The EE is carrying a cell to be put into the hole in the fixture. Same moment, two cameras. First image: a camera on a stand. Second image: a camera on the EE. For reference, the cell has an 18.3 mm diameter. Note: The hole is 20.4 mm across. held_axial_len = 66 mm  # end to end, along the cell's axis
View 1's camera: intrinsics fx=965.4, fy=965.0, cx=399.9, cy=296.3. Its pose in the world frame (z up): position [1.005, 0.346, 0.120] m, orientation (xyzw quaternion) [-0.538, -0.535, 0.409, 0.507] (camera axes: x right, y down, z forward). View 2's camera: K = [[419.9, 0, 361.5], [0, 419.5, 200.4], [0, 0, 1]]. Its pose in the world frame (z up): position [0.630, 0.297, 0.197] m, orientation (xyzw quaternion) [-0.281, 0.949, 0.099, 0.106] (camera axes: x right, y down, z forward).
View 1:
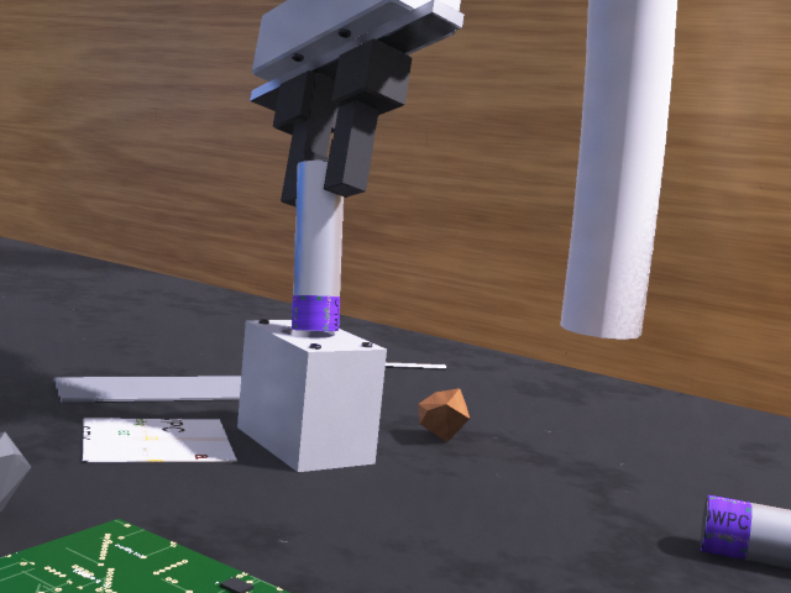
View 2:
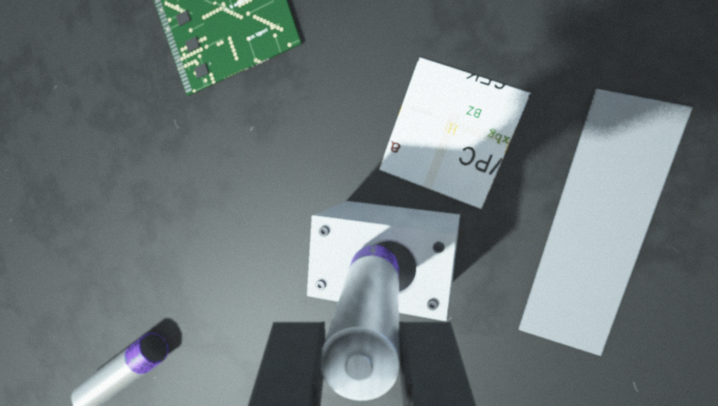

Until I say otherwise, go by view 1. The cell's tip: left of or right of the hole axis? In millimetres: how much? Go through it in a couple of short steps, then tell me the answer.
Tip at [315, 330], hole at [307, 331]
Gap along the axis ≈ 1.7 mm
Pushed straight in, it lands at [314, 334]
Its miss has a component of 7.7 px right
Scale that way ≈ 2.57 px/mm
Offset = 7.7 / 2.57 = 3.0 mm
So: 3.0 mm right
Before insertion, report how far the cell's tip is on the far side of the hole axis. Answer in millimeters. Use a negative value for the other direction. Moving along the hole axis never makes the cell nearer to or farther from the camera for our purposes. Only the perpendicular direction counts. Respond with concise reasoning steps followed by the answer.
View 1: tip at [315, 330], hole at [307, 331]
View 2: tip at [374, 267], hole at [389, 267]
Let g be the gap along the axis, d the offset away from view 1's camera, and s the offset to the right in view 1
s ≈ 3.0 mm
In view 1 it looks 0.7 mm out along the axis: 0.98 g + 0.2 d = 0.7
In view 2 it looks -4.7 mm across the axis (right is positive): 1.0 d - 0.01 s = -4.7
Solving: g = 1.7 mm, d = -4.7 mm
So: -4.7
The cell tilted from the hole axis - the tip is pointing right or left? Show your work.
Tip at [315, 330]
50 mm back along its center line: [319, 202]
If it were straight, that would be at [326, 202]
The difference has a component of 6.9 px left
At about 2.61 px/mm, that's 6.9 / 2.61 = 2.6 mm
Its rear end leans asin(2.6 / 50) = 3° that way, so its tip points right
So: right
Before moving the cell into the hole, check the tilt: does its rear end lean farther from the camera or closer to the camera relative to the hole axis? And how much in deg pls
10 degrees farther
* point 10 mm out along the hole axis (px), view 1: [309, 306]
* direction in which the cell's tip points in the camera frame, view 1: [-0.03, 1.00, -0.02]
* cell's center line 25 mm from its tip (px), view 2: [370, 294]
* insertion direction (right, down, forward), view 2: [0.26, -0.13, 0.96]
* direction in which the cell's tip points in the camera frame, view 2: [0.08, -0.18, 0.98]
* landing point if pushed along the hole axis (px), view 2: [375, 266]
